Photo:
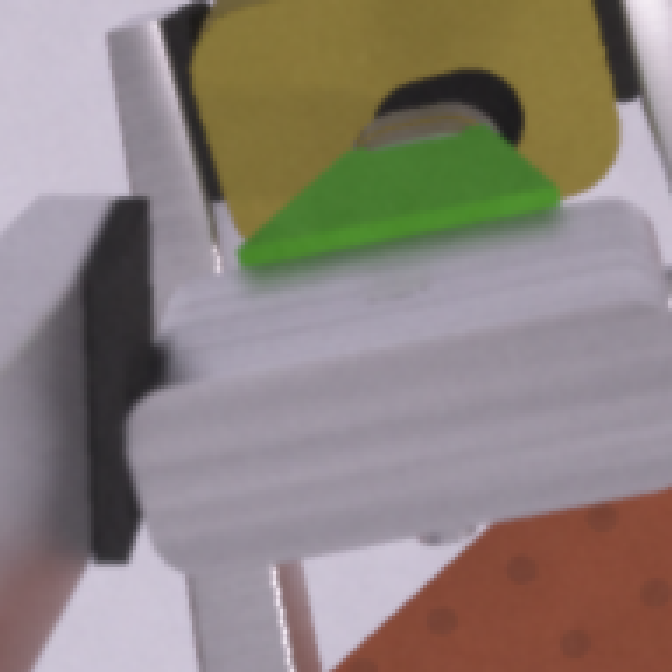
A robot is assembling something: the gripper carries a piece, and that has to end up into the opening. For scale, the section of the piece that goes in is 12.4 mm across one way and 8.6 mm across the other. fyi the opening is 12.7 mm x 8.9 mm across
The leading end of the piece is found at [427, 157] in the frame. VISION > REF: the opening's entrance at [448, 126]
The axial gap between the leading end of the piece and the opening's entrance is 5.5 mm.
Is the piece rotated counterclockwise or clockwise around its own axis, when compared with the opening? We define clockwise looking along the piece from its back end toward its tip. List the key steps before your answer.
Across its tip, its midline runs from [356, 171] to [498, 143]
Matched to the opening, that would run from [357, 174] to [497, 140]
So it's rolled about 3° clockwise
=> clockwise

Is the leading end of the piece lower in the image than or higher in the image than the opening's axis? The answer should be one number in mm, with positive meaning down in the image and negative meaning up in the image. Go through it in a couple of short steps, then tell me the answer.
Tip at [427, 157], opening at [448, 126]
Gap along the axis ≈ 5.5 mm
Pushed straight in, it lands at [427, 141]
Its miss has a component of 15.1 px down in the image
Scale that way ≈ 11.85 px/mm
Offset = 15.1 / 11.85 = 1.3 mm
=> 1.3

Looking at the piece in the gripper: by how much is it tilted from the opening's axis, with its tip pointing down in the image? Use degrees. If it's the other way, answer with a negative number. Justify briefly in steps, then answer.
Tip at [427, 157]
50 mm back along its center line: [418, 348]
If it were straight, that would be at [425, 346]
The difference has a component of 2.0 px down in the image
At about 15.07 px/mm, that's 2.0 / 15.07 = 0.1 mm
Its back end leans asin(0.1 / 50) = 0° that way
=> 0

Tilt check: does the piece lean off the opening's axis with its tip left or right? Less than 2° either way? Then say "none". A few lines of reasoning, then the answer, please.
Tip at [427, 157]
50 mm back along its center line: [418, 348]
If it were straight, that would be at [425, 346]
The difference has a component of 7.6 px left
At about 15.83 px/mm, that's 7.6 / 15.83 = 0.5 mm
Its back end leans asin(0.5 / 50) = 1° that way, so its tip points right
=> none

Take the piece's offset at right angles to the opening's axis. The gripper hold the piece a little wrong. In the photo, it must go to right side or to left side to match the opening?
Right side

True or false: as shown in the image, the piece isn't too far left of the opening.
False

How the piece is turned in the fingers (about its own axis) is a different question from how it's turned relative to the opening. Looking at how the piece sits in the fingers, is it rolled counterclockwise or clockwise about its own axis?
counterclockwise
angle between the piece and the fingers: 0°
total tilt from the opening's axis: 1°
